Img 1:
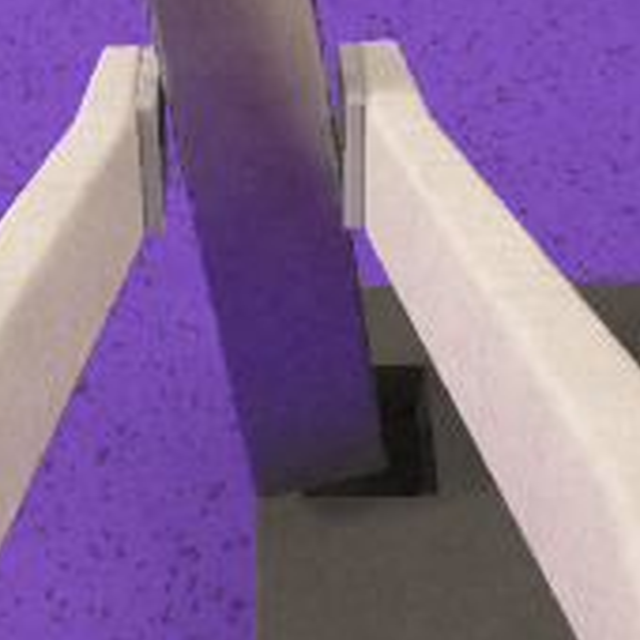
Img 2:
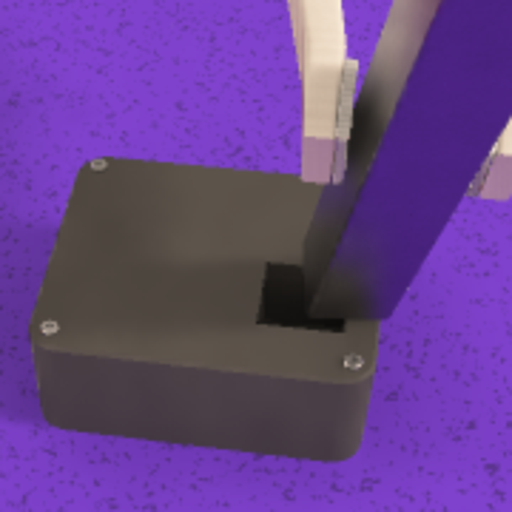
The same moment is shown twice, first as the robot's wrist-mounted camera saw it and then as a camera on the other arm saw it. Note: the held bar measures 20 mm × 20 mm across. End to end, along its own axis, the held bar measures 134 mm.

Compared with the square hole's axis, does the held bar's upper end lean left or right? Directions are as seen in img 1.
left
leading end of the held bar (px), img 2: (346, 279)
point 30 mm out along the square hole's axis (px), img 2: (315, 197)
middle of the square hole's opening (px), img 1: (366, 429)

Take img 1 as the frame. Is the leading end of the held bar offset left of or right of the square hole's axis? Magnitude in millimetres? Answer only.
8.7 mm left

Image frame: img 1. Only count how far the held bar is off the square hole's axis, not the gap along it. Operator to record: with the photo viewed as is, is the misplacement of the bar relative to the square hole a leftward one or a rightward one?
Leftward
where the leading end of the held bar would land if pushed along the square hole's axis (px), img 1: (308, 443)

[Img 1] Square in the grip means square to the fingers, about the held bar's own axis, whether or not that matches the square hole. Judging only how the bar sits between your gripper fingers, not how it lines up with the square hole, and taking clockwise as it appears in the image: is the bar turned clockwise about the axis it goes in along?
No

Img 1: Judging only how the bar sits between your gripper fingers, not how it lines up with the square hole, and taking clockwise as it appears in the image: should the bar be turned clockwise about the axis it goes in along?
Yes
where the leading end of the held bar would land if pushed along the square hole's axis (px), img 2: (344, 294)

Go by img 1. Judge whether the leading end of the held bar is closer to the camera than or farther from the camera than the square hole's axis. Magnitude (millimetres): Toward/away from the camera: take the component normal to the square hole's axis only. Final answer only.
3.4 mm closer

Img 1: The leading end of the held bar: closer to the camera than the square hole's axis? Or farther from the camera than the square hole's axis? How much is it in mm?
3.4 mm closer
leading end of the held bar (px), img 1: (309, 431)

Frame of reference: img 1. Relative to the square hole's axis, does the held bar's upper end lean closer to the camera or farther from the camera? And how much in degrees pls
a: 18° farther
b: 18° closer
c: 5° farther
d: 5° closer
a

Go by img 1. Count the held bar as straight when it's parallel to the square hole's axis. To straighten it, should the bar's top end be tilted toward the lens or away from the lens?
Toward the lens, 18 degrees.
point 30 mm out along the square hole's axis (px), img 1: (376, 344)
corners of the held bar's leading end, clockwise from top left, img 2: (302, 238), (387, 241), (391, 320), (305, 318)

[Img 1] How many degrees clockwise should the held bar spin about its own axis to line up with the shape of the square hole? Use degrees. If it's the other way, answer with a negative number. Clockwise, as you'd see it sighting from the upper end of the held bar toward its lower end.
10

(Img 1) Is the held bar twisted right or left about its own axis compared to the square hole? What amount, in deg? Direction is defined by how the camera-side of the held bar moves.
10° right
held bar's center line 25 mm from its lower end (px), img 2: (371, 228)
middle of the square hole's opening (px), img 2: (304, 296)
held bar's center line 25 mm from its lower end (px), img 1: (286, 310)
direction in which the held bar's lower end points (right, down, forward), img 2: [-0.06, 0.27, 0.96]
